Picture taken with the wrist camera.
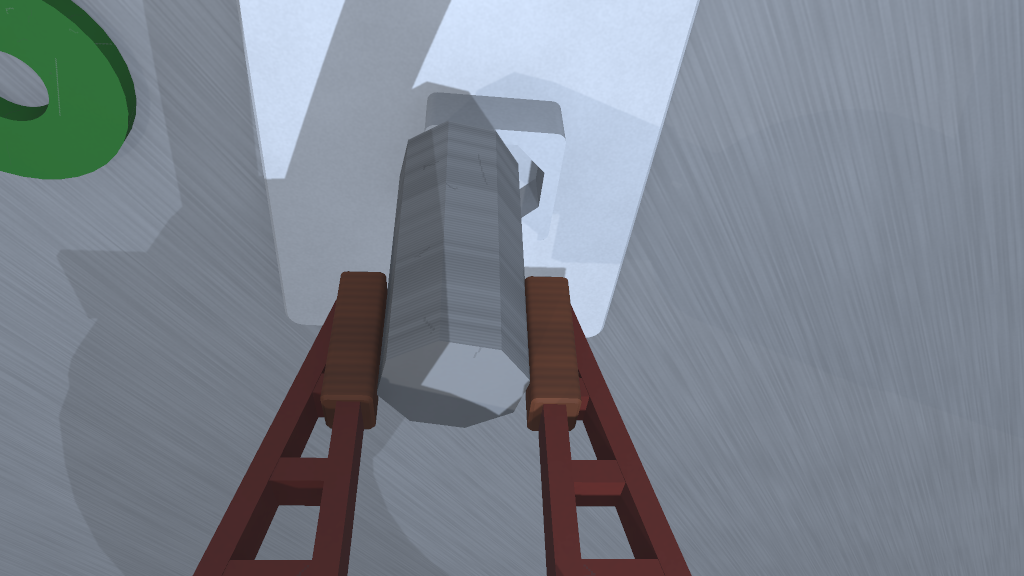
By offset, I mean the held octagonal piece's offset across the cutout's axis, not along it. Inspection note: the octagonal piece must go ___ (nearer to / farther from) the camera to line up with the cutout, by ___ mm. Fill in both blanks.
Farther from, 13 mm
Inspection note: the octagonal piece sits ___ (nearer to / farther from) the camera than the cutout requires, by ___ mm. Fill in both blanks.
Nearer to, 13 mm
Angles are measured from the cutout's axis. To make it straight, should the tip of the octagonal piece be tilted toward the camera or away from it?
The tip should be tilted 3° away from the camera.
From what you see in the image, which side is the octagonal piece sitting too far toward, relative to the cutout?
The left
